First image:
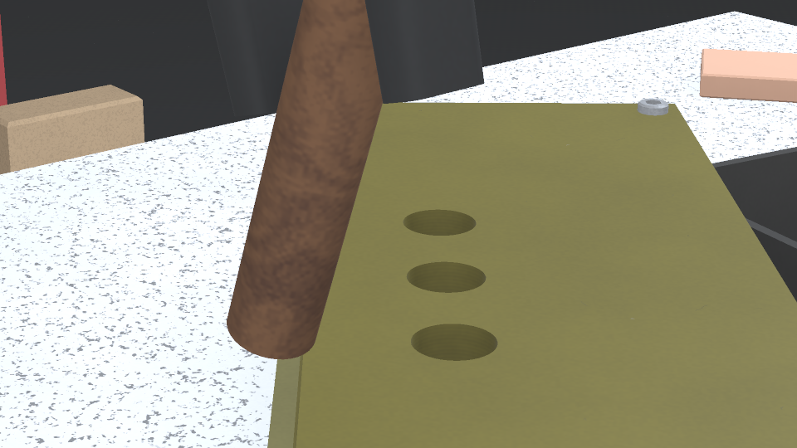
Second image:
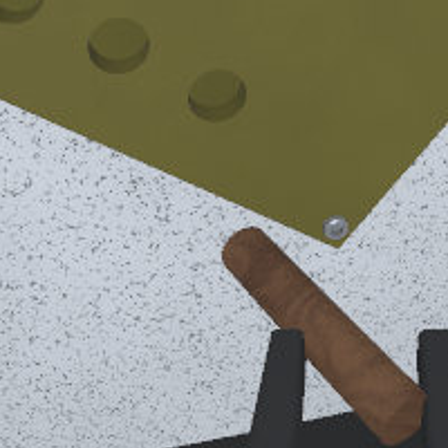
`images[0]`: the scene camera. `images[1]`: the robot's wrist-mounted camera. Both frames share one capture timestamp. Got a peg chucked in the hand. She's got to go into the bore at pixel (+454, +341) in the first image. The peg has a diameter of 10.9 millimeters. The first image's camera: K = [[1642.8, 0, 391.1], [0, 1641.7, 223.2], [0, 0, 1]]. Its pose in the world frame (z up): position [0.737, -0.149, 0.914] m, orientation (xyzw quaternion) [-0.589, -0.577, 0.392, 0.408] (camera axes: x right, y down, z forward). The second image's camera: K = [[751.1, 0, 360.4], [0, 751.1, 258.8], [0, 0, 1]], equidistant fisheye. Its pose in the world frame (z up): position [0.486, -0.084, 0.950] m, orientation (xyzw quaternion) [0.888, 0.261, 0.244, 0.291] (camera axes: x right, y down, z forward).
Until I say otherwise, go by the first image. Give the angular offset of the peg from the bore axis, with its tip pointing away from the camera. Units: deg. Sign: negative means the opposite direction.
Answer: 15
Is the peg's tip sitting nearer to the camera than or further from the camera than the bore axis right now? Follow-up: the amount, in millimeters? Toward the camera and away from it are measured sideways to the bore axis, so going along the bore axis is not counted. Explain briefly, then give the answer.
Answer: The first image: tip at (271, 328), bore at (454, 341)
The second image: tip at (244, 249), bore at (217, 96)
Let g be the gap along the axis, d the offset away from the first image's camera, and s the offset to the right in the first image
s ≈ -23.0 mm
In the first image it looks 1.0 mm out along the axis: 0.91 g + 0.42 d + 0.02 s = 1.0
In the second image it looks 32.0 mm out along the axis: 0.49 g - 0.64 d - 0.6 s = 32.0
Solving: g = 10.9 mm, d = -20.1 mm
Answer: 20.1 mm nearer
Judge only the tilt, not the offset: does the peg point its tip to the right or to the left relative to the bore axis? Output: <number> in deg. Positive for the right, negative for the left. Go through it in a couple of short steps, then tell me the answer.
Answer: Tip at (271, 328)
30 mm back along its center line: (325, 122)
If it were straight, that would be at (267, 86)
The difference has a component of 61.1 px to the right
At about 9.03 px/mm, that's 61.1 / 9.03 = 6.8 mm
Its back end leans asin(6.8 / 30) = 13° that way, so its tip points to the left
Answer: -13
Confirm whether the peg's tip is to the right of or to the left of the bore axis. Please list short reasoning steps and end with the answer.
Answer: Tip at (271, 328), bore at (454, 341)
Gap along the axis ≈ 11.1 mm
Pushed straight in, it lands at (273, 411)
Its miss has a component of 180.4 px to the left
Scale that way ≈ 7.84 px/mm
Offset = 180.4 / 7.84 = 23.0 mm
Answer: Left
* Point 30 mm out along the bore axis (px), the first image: (459, 127)
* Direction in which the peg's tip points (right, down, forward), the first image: [-0.24, 0.79, 0.57]
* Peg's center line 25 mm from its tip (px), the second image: (310, 319)
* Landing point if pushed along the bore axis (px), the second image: (236, 217)
